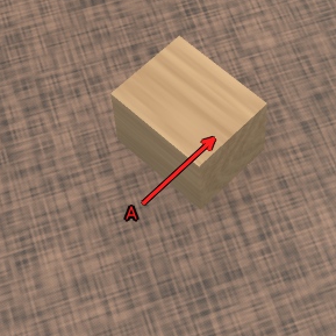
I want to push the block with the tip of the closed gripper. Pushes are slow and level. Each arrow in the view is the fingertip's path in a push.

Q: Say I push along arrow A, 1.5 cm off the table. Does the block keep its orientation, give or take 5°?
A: No.
